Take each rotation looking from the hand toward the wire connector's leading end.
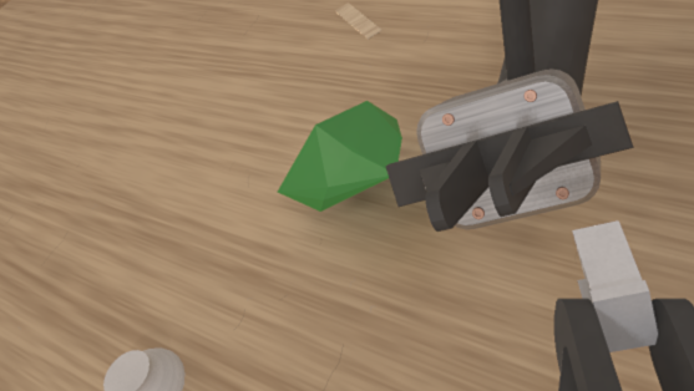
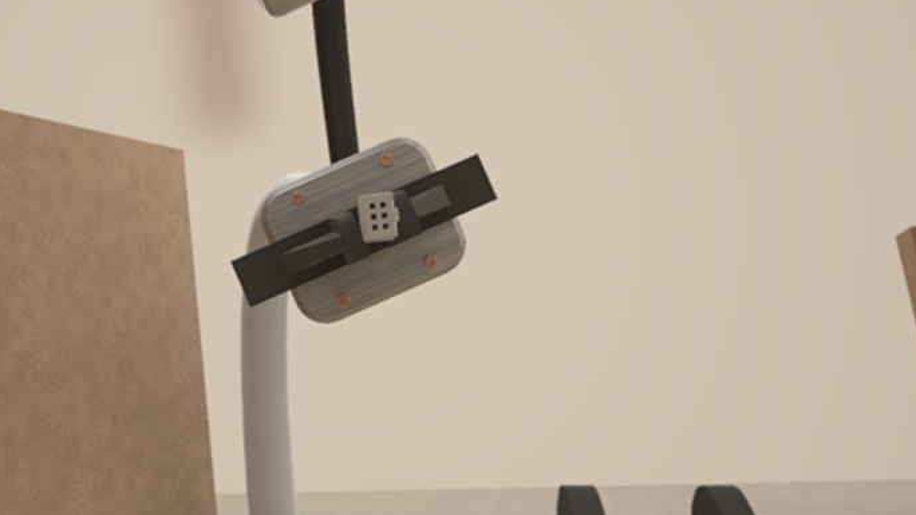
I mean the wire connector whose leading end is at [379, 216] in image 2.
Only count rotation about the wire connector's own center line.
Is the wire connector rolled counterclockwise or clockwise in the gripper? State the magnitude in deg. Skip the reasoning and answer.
17° counterclockwise
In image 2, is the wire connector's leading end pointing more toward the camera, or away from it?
Toward
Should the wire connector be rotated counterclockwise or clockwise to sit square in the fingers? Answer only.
Clockwise
